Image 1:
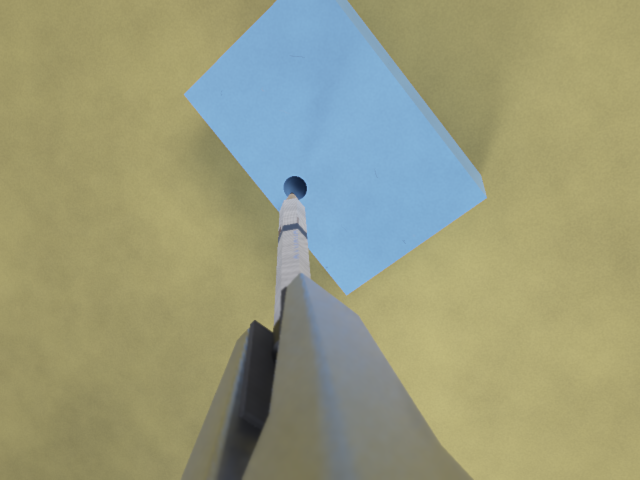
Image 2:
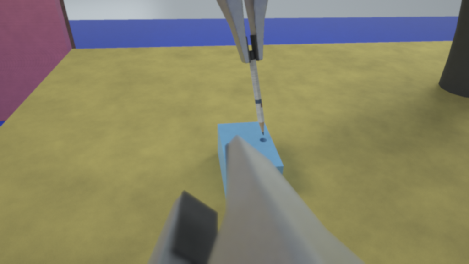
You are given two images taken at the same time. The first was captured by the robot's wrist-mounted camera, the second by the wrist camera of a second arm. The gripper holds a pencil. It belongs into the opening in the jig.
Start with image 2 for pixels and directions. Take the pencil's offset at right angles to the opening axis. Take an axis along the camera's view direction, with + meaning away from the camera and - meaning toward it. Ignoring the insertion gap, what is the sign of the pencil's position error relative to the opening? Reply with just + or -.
+
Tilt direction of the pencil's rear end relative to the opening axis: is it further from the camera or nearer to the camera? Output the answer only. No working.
Further
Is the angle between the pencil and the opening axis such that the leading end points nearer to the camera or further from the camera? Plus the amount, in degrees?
Nearer, 12°
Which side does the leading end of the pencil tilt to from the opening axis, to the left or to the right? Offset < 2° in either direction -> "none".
Right
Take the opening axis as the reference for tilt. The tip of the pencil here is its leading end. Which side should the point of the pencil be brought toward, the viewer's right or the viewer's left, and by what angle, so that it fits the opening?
The viewer's left, 12°
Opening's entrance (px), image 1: (295, 188)
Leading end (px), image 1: (292, 193)
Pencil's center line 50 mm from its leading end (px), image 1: (292, 260)
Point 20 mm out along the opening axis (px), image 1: (275, 201)
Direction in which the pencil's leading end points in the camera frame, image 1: [-0.06, -0.38, 0.92]
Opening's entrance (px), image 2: (263, 140)
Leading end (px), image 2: (263, 135)
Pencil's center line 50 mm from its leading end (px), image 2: (256, 88)
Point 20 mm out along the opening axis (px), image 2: (264, 123)
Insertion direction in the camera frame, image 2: [-0.02, 0.84, 0.54]
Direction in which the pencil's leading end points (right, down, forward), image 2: [0.17, 0.93, 0.32]
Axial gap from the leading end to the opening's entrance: 6 mm
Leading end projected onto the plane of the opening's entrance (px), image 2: (262, 139)
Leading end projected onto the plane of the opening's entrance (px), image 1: (296, 189)
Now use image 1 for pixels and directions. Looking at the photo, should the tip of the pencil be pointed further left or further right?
It should be pointed further right.
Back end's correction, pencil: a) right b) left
b
